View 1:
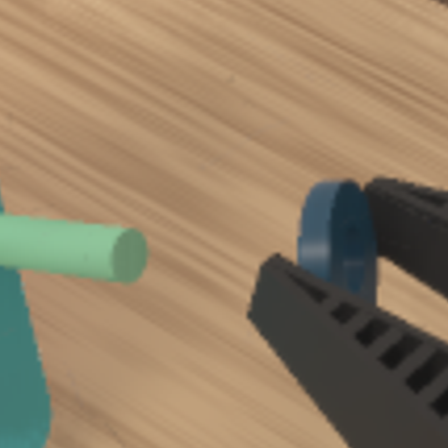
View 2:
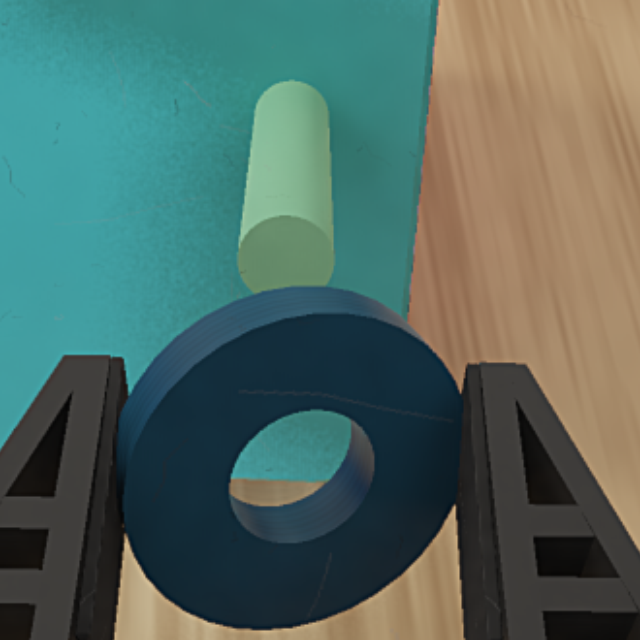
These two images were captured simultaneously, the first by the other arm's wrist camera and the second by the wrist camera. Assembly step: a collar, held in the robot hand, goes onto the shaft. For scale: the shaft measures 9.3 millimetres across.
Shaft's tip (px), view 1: (129,256)
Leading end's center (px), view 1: (324,260)
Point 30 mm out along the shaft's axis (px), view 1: (279,275)
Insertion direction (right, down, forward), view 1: [-0.65, -0.10, 0.75]
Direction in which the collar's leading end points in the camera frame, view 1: [-0.84, 0.05, 0.54]
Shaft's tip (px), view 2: (285,260)
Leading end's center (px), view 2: (282,443)
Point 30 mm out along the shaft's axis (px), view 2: (279,421)
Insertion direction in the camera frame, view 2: [-0.02, -0.37, 0.93]
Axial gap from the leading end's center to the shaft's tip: 38.7 mm
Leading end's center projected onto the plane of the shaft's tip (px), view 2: (290,228)
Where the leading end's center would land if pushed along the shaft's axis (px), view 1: (126,237)
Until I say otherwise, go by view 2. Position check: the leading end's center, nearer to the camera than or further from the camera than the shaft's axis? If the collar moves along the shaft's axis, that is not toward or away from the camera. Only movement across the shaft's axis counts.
Nearer
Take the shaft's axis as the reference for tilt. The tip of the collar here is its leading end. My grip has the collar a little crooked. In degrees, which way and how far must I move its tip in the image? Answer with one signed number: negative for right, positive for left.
-19°
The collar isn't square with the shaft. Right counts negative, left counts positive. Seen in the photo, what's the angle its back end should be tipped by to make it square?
19°
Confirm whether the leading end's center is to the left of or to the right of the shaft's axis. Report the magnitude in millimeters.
0.3 mm right
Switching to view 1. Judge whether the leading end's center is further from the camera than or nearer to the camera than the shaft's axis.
Nearer
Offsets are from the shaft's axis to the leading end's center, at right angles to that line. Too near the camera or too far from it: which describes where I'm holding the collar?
Too near the camera.
